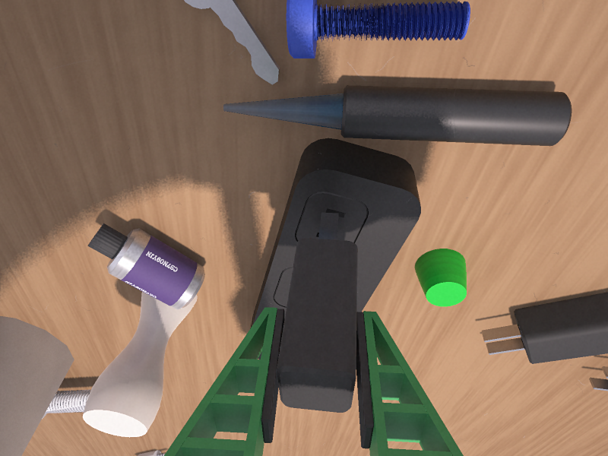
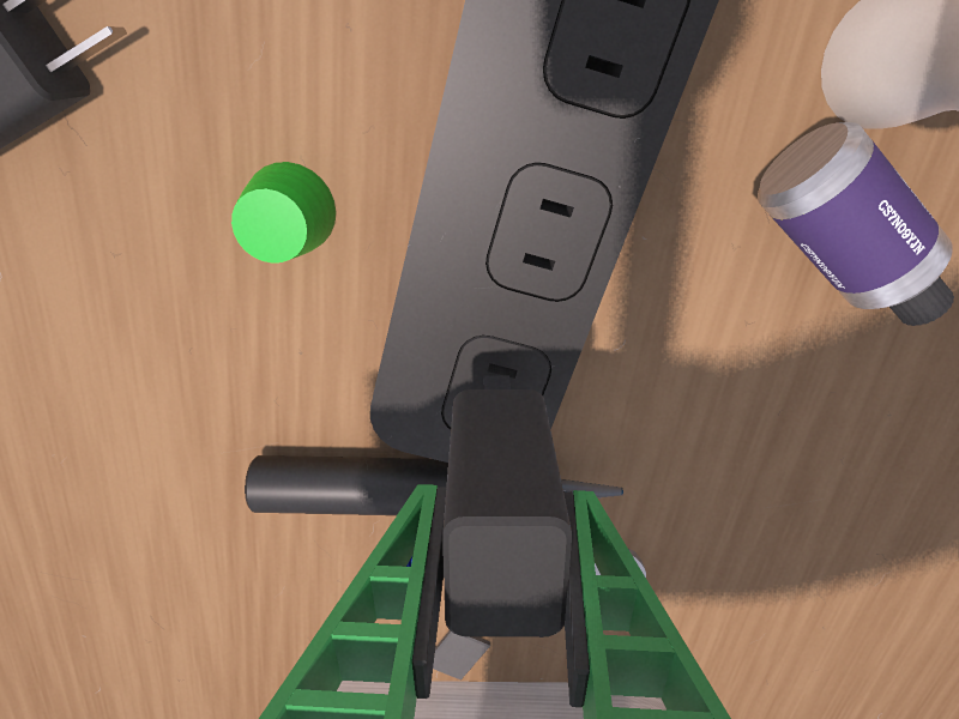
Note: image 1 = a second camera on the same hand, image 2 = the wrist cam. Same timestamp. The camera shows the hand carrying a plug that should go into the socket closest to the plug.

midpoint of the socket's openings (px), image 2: [495, 392]
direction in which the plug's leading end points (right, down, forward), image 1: [0.11, -0.71, 0.70]
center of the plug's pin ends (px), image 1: [329, 226]
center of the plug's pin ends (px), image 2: [496, 400]
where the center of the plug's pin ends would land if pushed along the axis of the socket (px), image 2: [496, 396]
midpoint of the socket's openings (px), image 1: [330, 225]
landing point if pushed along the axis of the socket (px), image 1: [329, 222]
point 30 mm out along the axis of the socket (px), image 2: [496, 462]
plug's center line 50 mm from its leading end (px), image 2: [503, 529]

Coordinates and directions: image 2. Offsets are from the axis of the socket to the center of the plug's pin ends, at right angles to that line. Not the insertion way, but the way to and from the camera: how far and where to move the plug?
1.3 mm closer to the camera

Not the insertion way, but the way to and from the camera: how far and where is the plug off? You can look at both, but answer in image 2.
1.3 mm too far from the camera
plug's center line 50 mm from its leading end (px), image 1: [319, 347]
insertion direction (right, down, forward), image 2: [0.02, -0.45, 0.89]
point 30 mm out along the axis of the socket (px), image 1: [326, 286]

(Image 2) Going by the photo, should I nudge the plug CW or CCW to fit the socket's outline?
Nudge it 16° CW.

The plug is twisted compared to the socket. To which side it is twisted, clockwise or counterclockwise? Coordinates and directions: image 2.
Counterclockwise

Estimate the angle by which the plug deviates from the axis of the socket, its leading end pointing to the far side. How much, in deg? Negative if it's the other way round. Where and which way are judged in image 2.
3
